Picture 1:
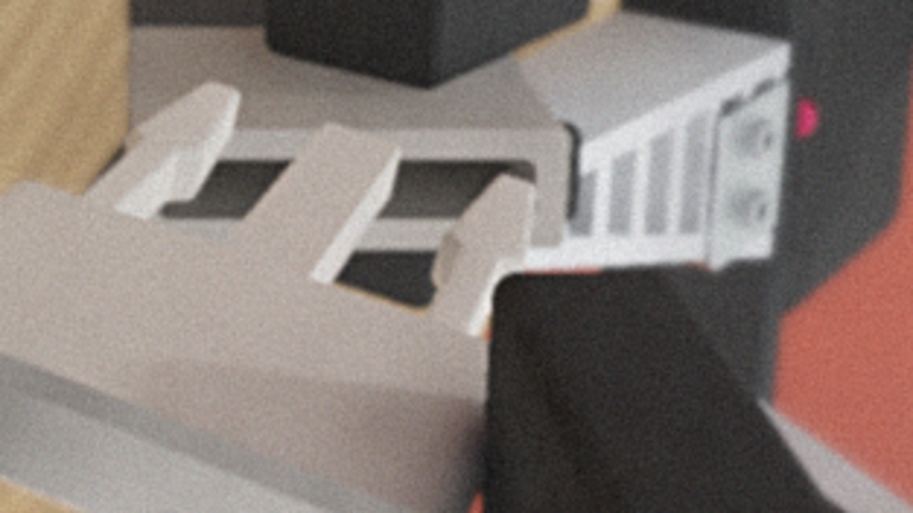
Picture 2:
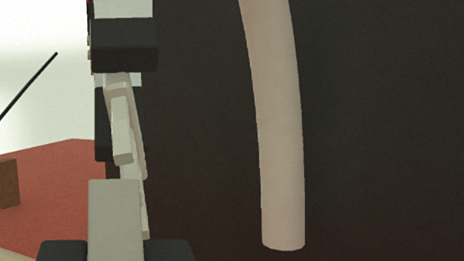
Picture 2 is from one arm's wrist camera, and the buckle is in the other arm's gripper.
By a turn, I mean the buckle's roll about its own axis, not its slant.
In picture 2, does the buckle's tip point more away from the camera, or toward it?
Toward
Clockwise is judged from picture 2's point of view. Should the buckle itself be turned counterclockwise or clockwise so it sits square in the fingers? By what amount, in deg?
11° clockwise
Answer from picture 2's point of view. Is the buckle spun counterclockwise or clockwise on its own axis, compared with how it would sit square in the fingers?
Counterclockwise
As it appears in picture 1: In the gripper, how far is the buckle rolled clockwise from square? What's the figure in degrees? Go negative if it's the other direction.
11
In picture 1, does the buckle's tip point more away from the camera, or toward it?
Away
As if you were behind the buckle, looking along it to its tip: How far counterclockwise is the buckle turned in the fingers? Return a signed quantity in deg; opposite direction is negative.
-11
